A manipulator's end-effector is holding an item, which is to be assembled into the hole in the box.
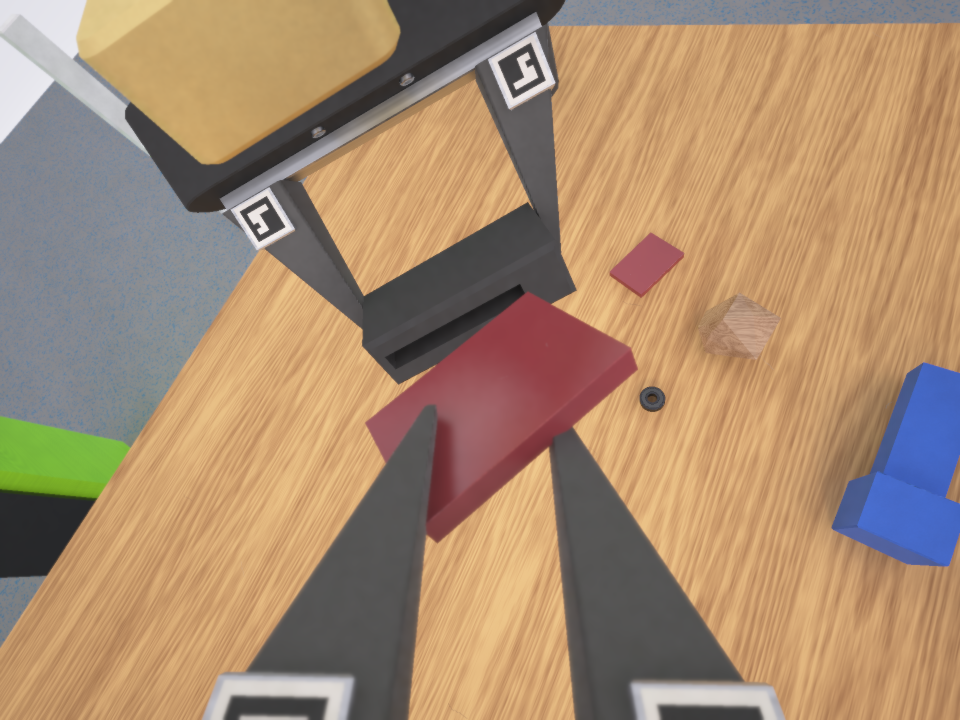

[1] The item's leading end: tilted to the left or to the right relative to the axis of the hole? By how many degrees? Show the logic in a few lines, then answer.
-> Leading end at x=454, y=363
30 mm back along its center line: x=513, y=421
If it were straight, that would be at x=473, y=450
The difference has a component of 44.7 px to the right
At about 4.6 px/mm, that's 44.7 / 4.6 = 9.7 mm
Its tail end leans asin(9.7 / 30) = 19° that way, so its leading end points to the left
Answer: Left, 19°
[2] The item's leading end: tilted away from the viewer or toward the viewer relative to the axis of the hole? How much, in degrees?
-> Away, 8°
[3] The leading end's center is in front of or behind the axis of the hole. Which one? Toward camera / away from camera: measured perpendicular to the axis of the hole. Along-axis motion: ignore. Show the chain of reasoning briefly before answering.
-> Leading end at x=454, y=363, hole at x=455, y=328
Gap along the axis ≈ 39.4 mm
Pushed straight in, it lands at x=437, y=288
Its miss has a component of 42.3 px toward the viewer
Scale that way ≈ 2.42 px/mm
Offset = 42.3 / 2.42 = 17.5 mm
Answer: In front
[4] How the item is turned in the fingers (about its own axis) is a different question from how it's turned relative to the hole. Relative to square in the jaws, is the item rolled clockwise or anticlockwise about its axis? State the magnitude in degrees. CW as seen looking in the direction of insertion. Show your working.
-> Across its leading end, its midline runs from x=372, y=429 to x=532, y=300
Square in the fingers, that would run from x=351, y=389 to x=539, y=341
So it's rolled about 29° anticlockwise
Answer: Anticlockwise, 29°
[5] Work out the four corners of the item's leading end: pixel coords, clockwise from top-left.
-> x=364, y=422, x=527, y=291, x=536, y=309, x=379, y=437
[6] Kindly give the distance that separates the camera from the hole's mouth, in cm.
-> 16.3 cm
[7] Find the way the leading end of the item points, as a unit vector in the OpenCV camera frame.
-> [-0.47, -0.42, 0.78]
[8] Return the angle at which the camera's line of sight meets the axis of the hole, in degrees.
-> 36°
